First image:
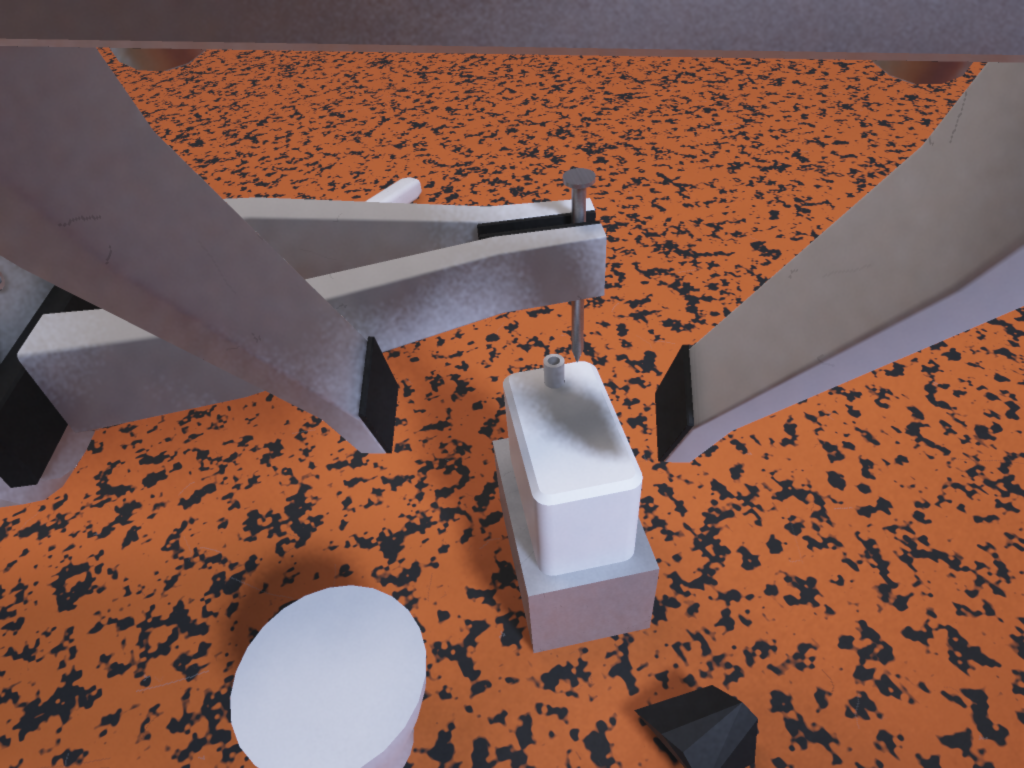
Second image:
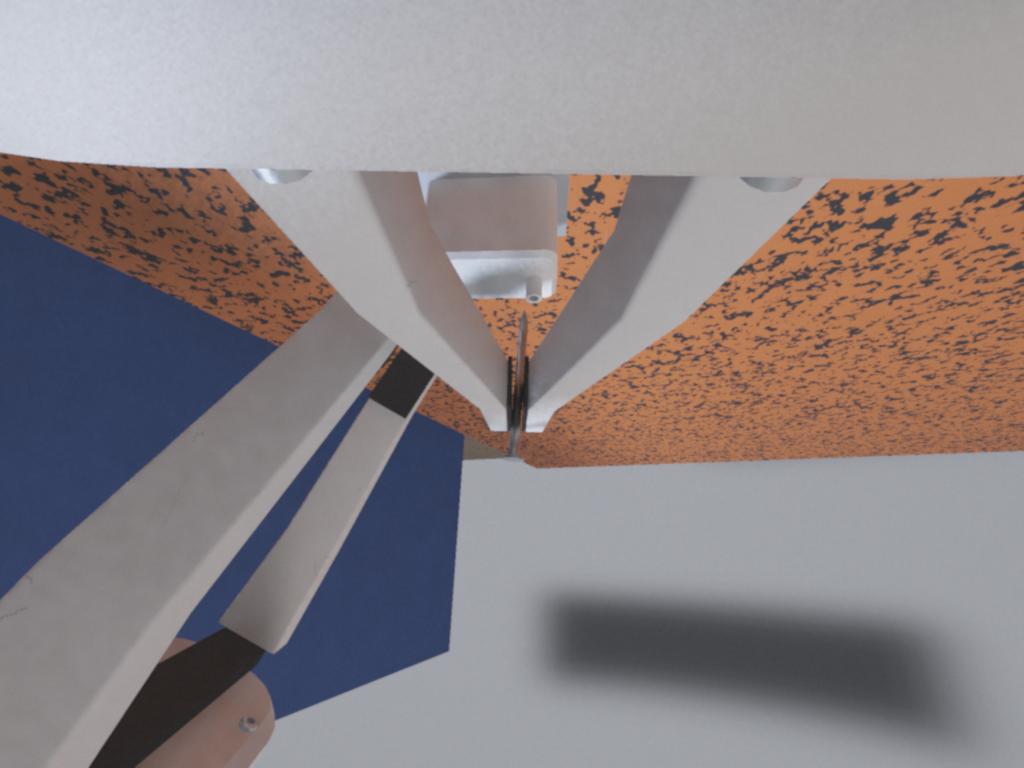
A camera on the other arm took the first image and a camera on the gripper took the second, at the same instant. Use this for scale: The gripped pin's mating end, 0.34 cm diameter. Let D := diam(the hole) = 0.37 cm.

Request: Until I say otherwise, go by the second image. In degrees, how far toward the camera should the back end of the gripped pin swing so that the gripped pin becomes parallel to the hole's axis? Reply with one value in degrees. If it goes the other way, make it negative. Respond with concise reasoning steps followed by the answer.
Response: If it were straight, the gripped pin would be seen about 59° from end-on
It's seen about 59° from end-on
Its back end leans 59 - 59 = 0°
Final answer: 0
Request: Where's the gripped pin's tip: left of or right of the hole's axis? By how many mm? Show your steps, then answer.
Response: Tip at (524, 310), hole at (533, 298)
Gap along the axis ≈ 1.2 mm
Pushed straight in, it lands at (524, 307)
Its miss has a component of 8.8 px left
Scale that way ≈ 2.63 px/mm
Offset = 8.8 / 2.63 = 3.3 mm
Final answer: Left, 3.3 mm
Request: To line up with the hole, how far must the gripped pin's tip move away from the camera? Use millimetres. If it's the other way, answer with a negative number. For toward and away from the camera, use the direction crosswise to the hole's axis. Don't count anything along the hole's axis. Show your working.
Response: The second image: tip at (524, 310), hole at (533, 298)
The first image: tip at (577, 361), hole at (553, 360)
Let g be the gap along the axis, d the offset away from the second image's camera, and s the offset to the right in the second image
s ≈ -3.4 mm
In the second image it looks 4.3 mm out along the axis: 0.85 g + 0.53 d + 0.01 s = 4.3
In the first image it looks 6.7 mm across the axis (right is positive): 0.99 d - 0.17 s = 6.7
Solving: g = 1.2 mm, d = 6.2 mm
Final answer: -6.2
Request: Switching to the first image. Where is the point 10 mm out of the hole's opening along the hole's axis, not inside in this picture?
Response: (553, 333)
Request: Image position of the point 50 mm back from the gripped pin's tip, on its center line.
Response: (578, 208)
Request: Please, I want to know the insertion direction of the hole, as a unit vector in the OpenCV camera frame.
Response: [0.07, 0.73, 0.69]
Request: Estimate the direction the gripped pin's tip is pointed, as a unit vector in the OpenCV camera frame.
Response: [0.06, 0.69, 0.72]
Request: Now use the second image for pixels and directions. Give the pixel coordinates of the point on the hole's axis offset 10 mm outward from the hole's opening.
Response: (533, 322)
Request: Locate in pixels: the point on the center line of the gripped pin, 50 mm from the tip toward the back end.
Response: (514, 436)
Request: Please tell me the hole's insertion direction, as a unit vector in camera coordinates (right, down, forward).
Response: [0.03, -0.94, 0.35]
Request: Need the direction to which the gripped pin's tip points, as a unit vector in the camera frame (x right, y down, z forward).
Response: [0.08, -0.93, 0.35]
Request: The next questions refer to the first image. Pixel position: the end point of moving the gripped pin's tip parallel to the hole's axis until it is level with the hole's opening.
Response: (577, 365)
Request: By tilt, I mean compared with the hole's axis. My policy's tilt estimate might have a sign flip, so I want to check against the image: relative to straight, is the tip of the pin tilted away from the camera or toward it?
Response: The tip is tilted away from the camera.
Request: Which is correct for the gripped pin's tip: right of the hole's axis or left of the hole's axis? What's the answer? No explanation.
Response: Right
